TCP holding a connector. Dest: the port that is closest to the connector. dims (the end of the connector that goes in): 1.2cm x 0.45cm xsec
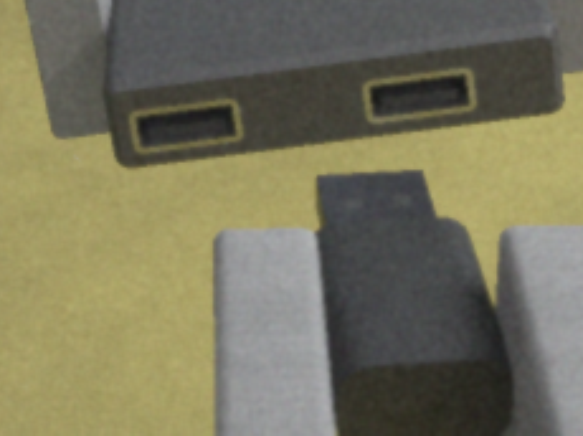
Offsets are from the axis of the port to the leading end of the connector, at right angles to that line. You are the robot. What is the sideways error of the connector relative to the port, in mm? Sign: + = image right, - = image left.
-8 mm
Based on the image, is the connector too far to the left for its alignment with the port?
Yes
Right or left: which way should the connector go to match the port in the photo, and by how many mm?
Right, 8 mm
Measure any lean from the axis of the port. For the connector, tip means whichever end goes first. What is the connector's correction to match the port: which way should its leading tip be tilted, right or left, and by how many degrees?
Right, 3.8 degrees
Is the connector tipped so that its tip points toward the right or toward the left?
Its tip points toward the left.
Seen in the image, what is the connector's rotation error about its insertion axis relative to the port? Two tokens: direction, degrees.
clockwise 7.9
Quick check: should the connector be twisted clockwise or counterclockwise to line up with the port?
counterclockwise
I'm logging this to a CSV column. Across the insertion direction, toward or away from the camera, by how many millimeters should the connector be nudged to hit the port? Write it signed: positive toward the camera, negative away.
-4
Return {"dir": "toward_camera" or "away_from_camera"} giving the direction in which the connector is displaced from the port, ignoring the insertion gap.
{"dir": "toward_camera"}
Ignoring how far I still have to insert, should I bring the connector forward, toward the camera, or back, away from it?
I should bring it back.
